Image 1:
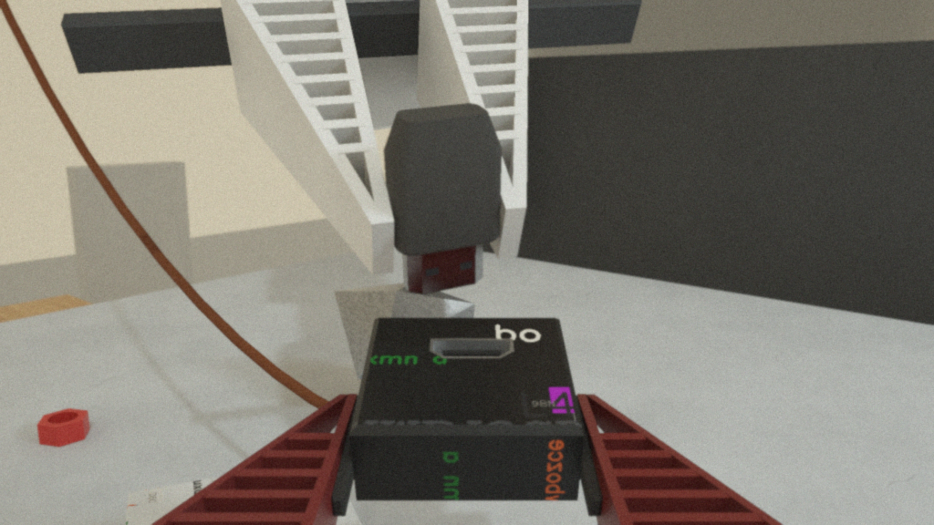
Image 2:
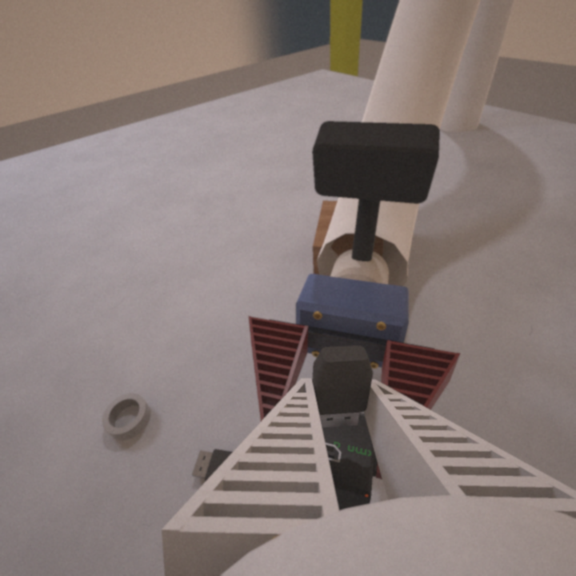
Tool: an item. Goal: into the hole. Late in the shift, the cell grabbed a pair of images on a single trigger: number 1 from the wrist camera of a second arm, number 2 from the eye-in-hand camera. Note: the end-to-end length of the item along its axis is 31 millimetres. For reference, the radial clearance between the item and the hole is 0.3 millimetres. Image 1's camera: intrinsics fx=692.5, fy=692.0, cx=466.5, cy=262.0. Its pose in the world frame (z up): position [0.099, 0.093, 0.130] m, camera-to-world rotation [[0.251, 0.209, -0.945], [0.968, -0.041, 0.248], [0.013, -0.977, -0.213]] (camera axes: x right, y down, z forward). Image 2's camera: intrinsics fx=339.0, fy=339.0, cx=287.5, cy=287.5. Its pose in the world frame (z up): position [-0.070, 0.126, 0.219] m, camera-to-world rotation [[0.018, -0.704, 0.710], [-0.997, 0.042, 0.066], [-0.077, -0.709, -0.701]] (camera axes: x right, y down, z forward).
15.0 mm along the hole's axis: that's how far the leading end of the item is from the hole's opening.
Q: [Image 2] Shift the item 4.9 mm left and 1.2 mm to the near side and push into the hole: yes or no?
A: No. Roll the item 21 degrees clockwise, as seen from its rear end. Then make that move, and push it straight in.
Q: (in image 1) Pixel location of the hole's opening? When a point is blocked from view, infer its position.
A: (471, 348)
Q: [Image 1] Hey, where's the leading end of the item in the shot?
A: (445, 284)
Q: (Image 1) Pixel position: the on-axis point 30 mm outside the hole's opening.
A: (472, 202)
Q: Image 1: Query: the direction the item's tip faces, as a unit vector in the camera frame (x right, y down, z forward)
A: [0.00, 0.88, 0.47]
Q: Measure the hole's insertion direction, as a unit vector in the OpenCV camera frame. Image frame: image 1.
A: [0.00, 0.88, 0.47]
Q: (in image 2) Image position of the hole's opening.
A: (319, 449)
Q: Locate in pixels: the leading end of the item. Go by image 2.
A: (336, 421)
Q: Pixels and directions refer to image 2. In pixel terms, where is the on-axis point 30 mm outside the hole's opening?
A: (324, 391)
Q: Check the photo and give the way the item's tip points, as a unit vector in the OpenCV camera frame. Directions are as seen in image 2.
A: [-0.01, 0.87, 0.49]
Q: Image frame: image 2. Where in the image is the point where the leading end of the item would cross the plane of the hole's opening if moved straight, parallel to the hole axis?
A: (332, 448)
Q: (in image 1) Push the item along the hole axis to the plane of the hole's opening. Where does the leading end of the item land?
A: (446, 353)
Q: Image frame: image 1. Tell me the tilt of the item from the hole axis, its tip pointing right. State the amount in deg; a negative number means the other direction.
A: 0
